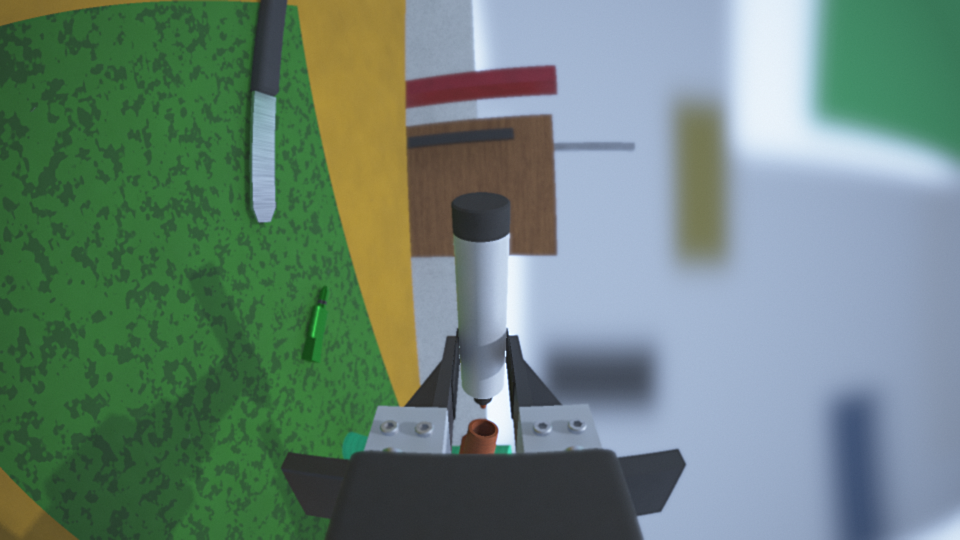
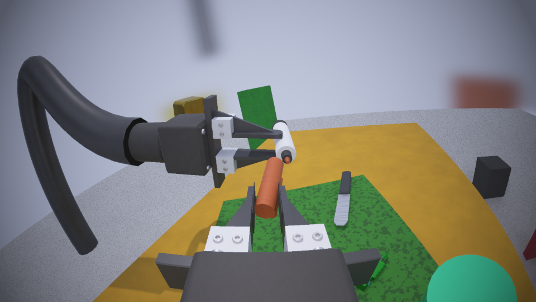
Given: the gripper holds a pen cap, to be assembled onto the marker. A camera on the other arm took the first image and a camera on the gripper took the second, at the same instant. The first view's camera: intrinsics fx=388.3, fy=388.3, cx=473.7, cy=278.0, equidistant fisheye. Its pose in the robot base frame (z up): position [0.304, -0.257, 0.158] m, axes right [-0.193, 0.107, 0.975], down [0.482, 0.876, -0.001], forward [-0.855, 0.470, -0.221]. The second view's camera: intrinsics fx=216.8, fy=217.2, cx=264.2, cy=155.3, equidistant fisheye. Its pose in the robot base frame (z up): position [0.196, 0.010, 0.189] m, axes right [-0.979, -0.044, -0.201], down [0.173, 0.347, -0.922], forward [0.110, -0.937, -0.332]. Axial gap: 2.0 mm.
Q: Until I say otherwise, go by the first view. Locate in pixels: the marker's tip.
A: (483,406)
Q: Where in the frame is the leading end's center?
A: (483,428)
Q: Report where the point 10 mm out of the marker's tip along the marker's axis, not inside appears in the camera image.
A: (483,421)
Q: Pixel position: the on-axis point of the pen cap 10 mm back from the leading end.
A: (480,445)
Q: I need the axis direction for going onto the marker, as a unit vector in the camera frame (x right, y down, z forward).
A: [-0.02, -0.86, -0.51]
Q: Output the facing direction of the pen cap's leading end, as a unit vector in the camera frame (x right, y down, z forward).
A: [0.13, -0.93, -0.35]
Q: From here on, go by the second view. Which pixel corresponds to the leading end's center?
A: (275,163)
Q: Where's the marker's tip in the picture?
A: (287,162)
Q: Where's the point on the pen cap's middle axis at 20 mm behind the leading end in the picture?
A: (271,181)
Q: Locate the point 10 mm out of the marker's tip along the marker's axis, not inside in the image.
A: (289,169)
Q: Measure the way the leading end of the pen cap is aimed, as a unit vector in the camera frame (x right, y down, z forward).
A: [0.17, -0.55, 0.82]
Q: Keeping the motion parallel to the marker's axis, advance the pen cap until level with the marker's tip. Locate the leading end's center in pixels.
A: (275,162)
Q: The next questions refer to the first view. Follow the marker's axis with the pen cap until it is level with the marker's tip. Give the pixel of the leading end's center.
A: (483,425)
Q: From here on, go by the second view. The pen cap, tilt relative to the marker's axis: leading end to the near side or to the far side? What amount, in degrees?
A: 7° to the near side
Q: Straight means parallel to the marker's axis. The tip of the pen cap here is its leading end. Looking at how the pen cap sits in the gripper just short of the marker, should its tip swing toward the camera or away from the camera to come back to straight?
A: Its tip should swing 7° away from the camera.
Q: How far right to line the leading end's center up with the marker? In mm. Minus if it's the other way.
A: 9.4
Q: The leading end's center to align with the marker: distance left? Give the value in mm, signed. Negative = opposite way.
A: -9.4
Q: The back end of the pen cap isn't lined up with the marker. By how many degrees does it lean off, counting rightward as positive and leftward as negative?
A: -12°
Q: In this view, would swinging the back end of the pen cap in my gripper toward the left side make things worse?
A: Yes
